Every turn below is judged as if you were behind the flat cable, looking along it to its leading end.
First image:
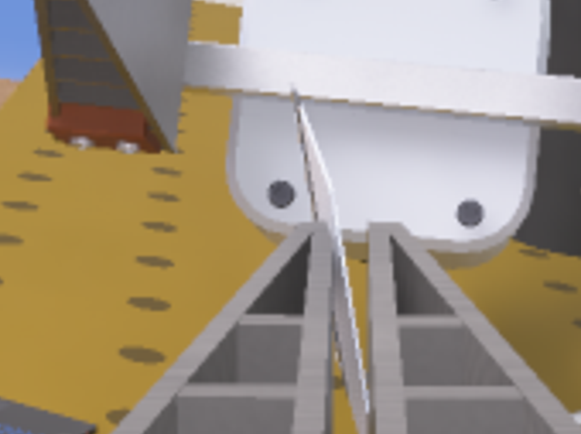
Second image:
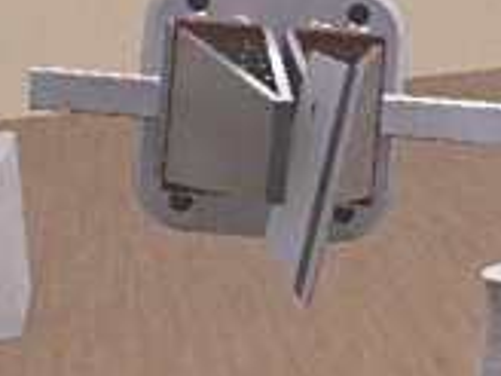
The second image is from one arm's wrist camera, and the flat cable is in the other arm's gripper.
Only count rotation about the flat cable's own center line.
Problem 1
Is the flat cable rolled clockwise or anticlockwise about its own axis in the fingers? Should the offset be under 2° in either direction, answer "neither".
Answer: anticlockwise
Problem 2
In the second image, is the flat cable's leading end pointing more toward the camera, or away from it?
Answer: toward
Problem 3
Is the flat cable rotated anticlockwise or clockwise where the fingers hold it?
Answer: anticlockwise
